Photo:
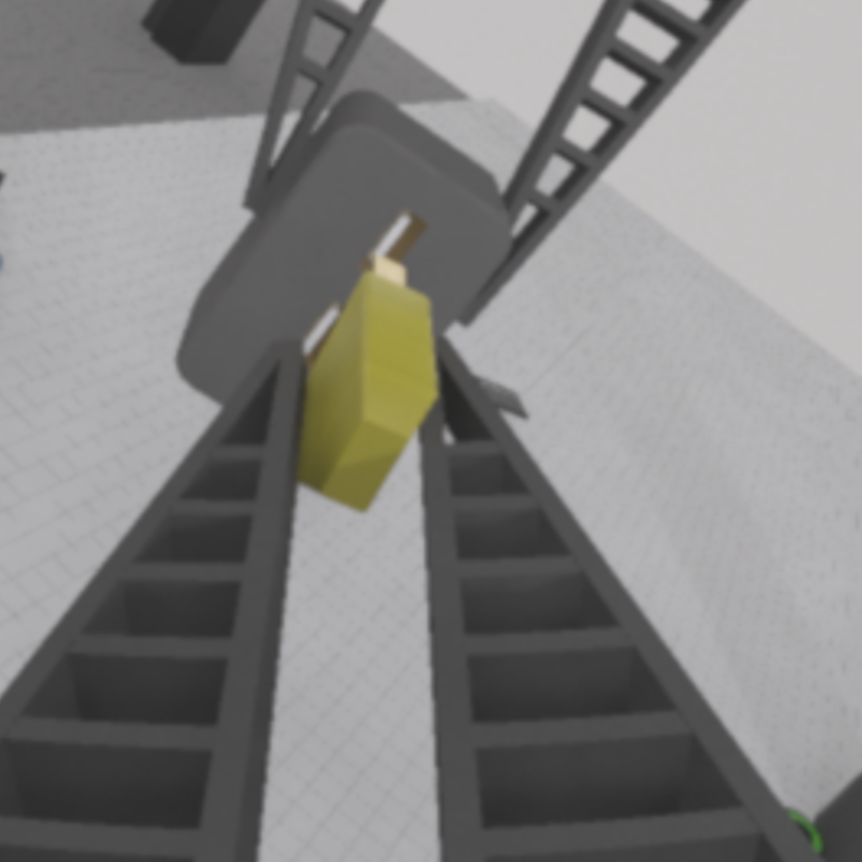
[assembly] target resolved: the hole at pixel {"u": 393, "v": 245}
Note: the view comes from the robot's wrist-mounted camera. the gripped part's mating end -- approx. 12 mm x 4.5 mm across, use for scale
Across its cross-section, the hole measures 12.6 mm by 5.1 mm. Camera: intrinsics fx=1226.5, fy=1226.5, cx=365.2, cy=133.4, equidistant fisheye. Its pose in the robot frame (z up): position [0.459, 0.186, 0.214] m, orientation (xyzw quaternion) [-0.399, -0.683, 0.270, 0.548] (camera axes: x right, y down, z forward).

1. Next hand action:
Roll the gripped part 8.9 degrees clockwise, as seen from its tail end. Shift the gripped part 3.5 mm right and 7.3 mm away from the camera. Then slide it straight in.
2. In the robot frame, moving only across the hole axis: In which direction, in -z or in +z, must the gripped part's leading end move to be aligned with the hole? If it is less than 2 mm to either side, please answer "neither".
-z
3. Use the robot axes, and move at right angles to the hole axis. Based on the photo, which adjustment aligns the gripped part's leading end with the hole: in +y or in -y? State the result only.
+y
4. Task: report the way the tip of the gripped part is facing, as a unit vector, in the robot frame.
[-1.00, -0.07, -0.02]
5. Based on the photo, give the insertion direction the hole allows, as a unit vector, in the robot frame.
[-1.00, -0.07, -0.02]
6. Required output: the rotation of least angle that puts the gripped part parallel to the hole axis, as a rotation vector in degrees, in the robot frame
[0, 0, 0]
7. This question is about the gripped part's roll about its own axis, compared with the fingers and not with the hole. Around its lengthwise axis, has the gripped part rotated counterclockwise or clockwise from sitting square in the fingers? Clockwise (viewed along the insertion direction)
clockwise
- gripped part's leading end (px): [368, 298]
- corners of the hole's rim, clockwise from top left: [403, 206], [429, 224], [383, 283], [357, 266]
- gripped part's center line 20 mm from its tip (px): [366, 368]
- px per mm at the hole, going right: 6.2
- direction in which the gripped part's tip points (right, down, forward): [0.01, -0.27, 0.96]
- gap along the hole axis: 38.2 mm
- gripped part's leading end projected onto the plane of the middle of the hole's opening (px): [371, 202]
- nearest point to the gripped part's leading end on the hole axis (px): [395, 350]
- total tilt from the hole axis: 0.2 degrees
